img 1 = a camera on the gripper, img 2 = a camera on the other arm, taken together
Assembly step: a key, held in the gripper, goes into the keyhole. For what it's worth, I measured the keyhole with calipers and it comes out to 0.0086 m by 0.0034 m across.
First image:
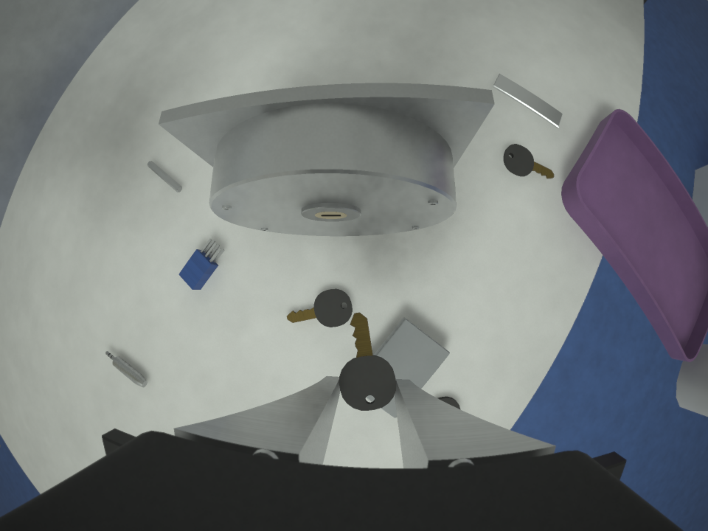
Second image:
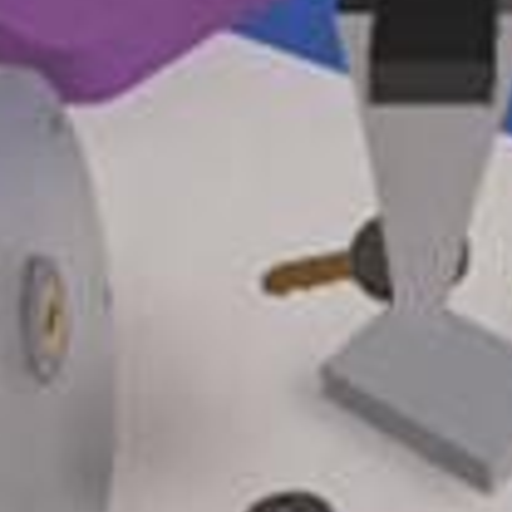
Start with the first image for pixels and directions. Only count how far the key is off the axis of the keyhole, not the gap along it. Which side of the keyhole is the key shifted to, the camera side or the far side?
The far side, 1.9 mm.
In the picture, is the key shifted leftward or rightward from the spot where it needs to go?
It's shifted rightward.
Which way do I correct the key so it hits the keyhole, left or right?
left
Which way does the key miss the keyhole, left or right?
right
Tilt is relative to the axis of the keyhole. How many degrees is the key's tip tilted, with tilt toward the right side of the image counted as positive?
-8°
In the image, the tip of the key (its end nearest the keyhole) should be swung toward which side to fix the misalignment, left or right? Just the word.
right
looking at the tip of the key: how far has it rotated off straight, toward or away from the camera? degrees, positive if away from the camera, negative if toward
+7°
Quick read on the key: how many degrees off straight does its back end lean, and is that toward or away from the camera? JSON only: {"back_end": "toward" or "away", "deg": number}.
{"back_end": "toward", "deg": 7}
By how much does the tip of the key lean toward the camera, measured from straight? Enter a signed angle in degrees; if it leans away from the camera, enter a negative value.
-7°
